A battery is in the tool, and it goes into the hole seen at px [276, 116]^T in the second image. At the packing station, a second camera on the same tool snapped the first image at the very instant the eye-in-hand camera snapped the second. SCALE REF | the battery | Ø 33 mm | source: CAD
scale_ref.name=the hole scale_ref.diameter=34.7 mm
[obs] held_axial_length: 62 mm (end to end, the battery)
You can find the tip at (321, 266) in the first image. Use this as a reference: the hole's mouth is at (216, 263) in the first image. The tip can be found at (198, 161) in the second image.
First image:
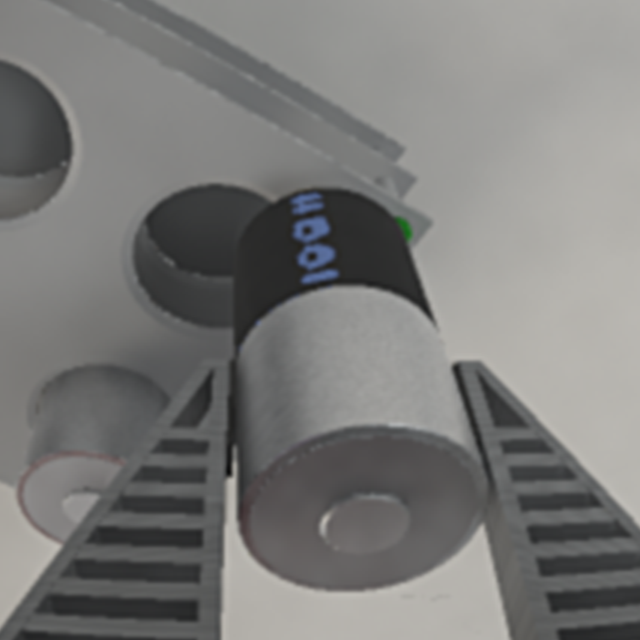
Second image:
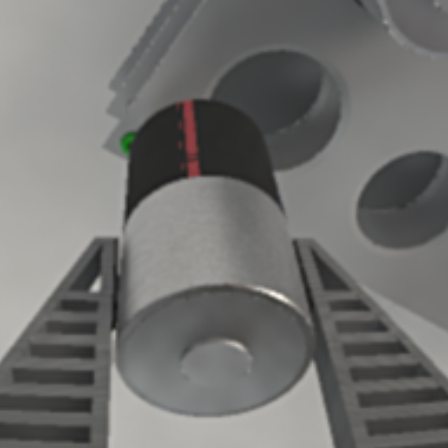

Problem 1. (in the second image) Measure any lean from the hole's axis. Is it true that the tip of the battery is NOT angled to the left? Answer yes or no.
yes
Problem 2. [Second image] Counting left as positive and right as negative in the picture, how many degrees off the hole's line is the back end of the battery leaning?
2°
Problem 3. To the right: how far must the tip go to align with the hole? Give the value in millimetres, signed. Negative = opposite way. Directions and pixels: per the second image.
21.1
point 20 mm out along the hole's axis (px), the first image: (212, 321)
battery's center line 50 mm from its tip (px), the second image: (211, 312)
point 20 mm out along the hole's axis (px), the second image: (292, 158)
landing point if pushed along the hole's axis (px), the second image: (194, 137)
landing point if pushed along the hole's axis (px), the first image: (318, 235)
